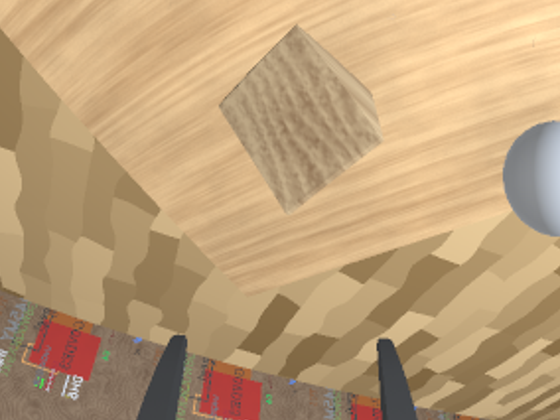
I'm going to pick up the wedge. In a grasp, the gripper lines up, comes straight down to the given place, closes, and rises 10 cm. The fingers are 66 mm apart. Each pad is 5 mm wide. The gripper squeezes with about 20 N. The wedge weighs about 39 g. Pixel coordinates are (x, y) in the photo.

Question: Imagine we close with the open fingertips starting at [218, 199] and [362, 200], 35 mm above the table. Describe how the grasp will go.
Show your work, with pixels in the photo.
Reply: Way in: clear.
The fingers overlap it by 10 mm from their tips.
They meet a corner or a slope.
That's too steep for friction to hold.
Answer: It slips out as the fingers close.
